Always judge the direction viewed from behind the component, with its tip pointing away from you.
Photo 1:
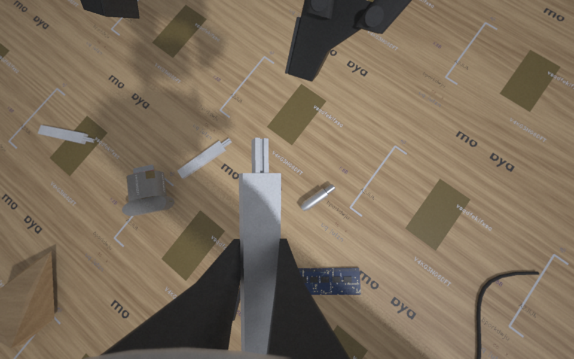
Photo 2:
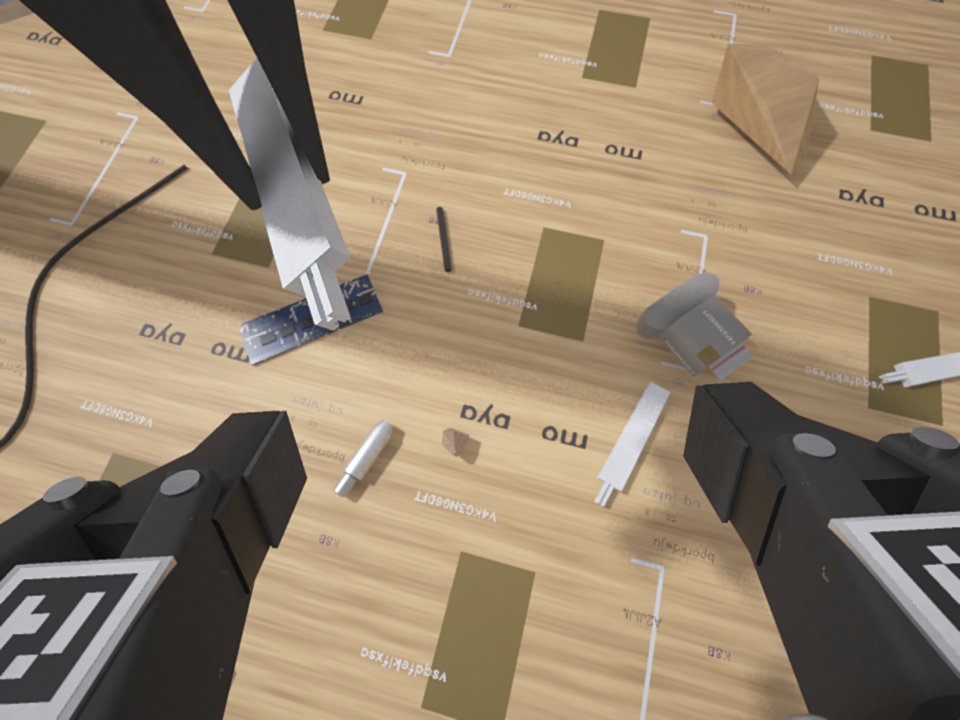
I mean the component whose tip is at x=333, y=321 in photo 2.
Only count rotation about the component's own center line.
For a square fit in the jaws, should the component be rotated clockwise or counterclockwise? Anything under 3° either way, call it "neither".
counterclockwise
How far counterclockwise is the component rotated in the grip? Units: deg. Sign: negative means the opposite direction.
-26
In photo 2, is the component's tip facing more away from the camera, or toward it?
toward
